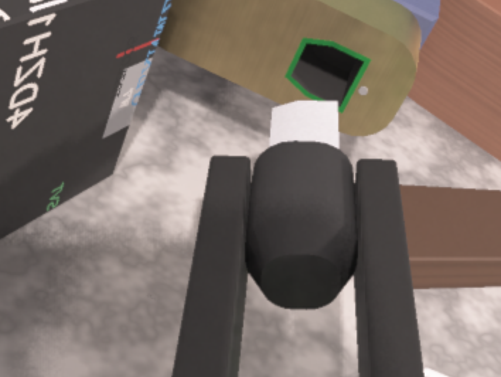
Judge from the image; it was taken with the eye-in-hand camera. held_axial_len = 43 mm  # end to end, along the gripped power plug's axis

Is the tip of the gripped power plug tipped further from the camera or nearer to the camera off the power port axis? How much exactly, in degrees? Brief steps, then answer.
Tip at (304, 126)
30 mm back along its center line: (301, 227)
If it were straight, that would be at (272, 217)
The difference has a component of 0.8 px further from the camera
At about 4.6 px/mm, that's 0.8 / 4.6 = 0.2 mm
Its rear end leans asin(0.2 / 30) = 0° that way
=> 0°
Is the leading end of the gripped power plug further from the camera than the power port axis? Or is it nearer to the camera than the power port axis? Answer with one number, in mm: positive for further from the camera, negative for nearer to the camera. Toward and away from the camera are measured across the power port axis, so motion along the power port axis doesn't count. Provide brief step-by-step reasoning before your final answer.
Tip at (304, 126), power port at (325, 72)
Gap along the axis ≈ 22.9 mm
Pushed straight in, it lands at (322, 73)
Its miss has a component of 2.3 px further from the camera
Scale that way ≈ 4.0 px/mm
Offset = 2.3 / 4.0 = 0.6 mm
=> 0.6
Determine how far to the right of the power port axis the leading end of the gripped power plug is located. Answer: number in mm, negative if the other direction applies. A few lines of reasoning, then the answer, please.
Tip at (304, 126), power port at (325, 72)
Gap along the axis ≈ 22.9 mm
Pushed straight in, it lands at (322, 73)
Its miss has a component of 1.7 px to the left
Scale that way ≈ 4.52 px/mm
Offset = 1.7 / 4.52 = 0.4 mm
=> -0.4
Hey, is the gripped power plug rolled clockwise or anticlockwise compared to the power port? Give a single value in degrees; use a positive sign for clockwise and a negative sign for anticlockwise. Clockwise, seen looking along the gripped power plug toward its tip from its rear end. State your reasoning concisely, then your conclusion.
Across its tip, its midline runs from (272, 125) to (336, 127)
Matched to the power port, that would run from (274, 116) to (333, 136)
So it's rolled about 22° anticlockwise
=> -22
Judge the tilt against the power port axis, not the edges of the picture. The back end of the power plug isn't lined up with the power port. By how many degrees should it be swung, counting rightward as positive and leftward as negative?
-10°
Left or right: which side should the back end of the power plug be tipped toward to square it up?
Left
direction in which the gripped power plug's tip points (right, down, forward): [0.01, -0.61, 0.79]
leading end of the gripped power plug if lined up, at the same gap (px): (306, 124)
